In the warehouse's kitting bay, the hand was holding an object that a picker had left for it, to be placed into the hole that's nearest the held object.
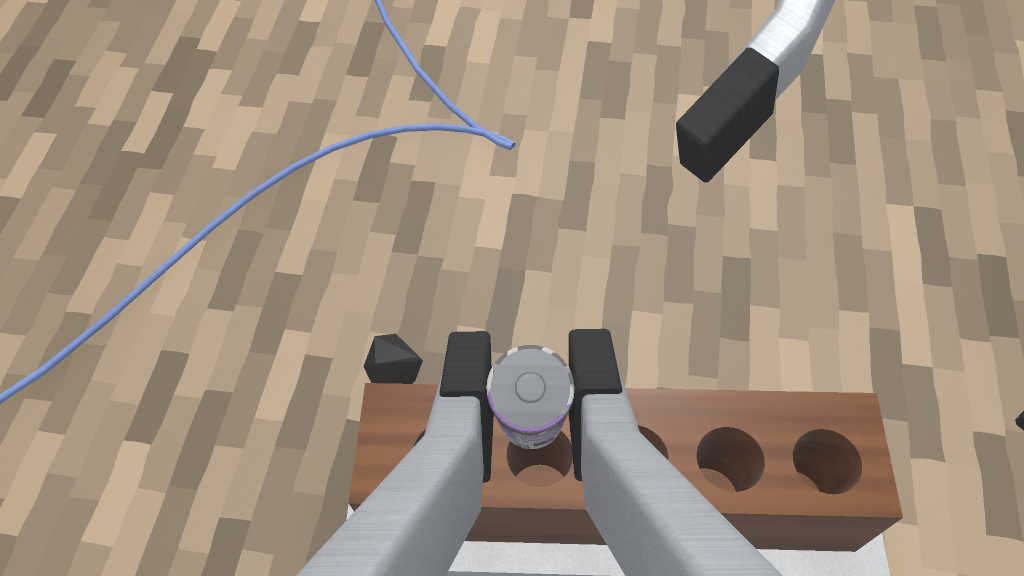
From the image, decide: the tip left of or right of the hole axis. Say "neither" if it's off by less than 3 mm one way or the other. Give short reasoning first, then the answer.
Tip at (531, 416), hole at (539, 454)
Gap along the axis ≈ 20.1 mm
Pushed straight in, it lands at (532, 447)
Its miss has a component of 7.8 px left
Scale that way ≈ 4.14 px/mm
Offset = 7.8 / 4.14 = 1.9 mm
So: neither
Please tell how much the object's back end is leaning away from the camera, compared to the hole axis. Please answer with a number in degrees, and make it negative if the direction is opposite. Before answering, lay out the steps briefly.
Tip at (531, 416)
50 mm back along its center line: (530, 387)
If it were straight, that would be at (529, 303)
The difference has a component of 78.1 px closer to the camera
At about 5.41 px/mm, that's 78.1 / 5.41 = 14.4 mm
Its back end leans asin(14.4 / 50) = 17° that way, so its tip points farther from the camera
So: -17
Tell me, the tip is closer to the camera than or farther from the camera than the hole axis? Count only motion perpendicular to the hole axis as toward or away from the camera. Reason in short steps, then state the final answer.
Tip at (531, 416), hole at (539, 454)
Gap along the axis ≈ 20.1 mm
Pushed straight in, it lands at (532, 447)
Its miss has a component of 6.6 px farther from the camera
Scale that way ≈ 3.98 px/mm
Offset = 6.6 / 3.98 = 1.7 mm
So: Farther
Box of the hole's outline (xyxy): [506, 423, 572, 486]
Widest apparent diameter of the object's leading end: 65 px
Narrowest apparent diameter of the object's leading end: 64 px
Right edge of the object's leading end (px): (563, 416)
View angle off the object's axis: 5°
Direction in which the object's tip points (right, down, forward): [0.03, 0.24, 0.97]
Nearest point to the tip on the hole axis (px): (539, 423)
